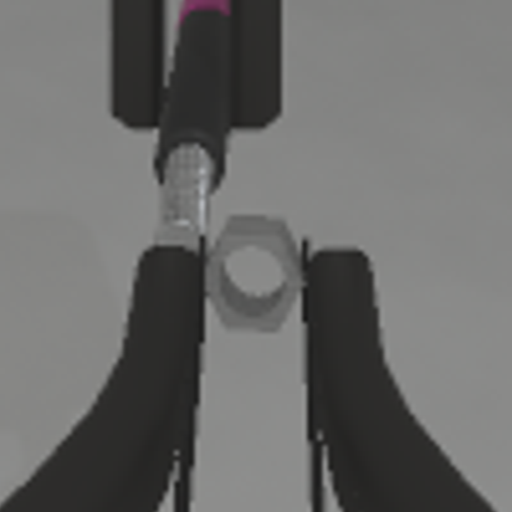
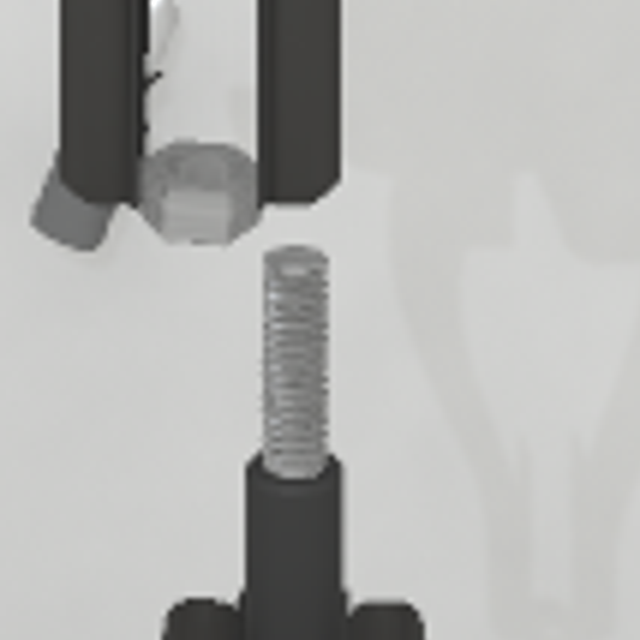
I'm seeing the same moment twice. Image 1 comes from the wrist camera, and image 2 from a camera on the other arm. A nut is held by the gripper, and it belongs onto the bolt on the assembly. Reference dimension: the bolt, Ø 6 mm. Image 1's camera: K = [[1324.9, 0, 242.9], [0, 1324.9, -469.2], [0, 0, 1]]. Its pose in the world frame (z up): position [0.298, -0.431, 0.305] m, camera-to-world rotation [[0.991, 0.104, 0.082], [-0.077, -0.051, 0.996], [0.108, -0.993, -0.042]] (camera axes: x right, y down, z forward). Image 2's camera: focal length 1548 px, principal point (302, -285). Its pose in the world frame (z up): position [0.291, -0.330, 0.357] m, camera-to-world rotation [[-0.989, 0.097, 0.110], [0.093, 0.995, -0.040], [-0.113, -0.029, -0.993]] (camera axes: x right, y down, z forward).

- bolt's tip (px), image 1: (179, 248)
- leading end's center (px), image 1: (256, 261)
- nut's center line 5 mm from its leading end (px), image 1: (251, 281)
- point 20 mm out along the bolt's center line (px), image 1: (165, 363)
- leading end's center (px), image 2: (198, 219)
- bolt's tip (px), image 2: (295, 256)
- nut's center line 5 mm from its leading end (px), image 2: (203, 166)
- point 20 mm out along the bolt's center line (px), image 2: (296, 32)
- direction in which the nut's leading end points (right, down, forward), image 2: [-0.09, 0.99, 0.14]
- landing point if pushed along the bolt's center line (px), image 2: (198, 258)
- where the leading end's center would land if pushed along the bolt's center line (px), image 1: (256, 244)

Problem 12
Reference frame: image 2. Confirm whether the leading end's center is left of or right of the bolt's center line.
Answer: left

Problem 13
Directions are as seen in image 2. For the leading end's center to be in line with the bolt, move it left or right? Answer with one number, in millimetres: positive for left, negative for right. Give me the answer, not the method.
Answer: -8.6

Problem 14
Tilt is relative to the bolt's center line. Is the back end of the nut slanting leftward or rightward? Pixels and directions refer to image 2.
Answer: It slants rightward.

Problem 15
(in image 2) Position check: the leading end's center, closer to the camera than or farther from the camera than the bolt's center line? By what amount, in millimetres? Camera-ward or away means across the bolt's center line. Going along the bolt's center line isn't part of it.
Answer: closer, 0.3 mm

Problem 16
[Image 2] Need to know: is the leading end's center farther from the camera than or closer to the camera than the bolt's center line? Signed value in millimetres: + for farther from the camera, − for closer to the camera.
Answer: -0.3
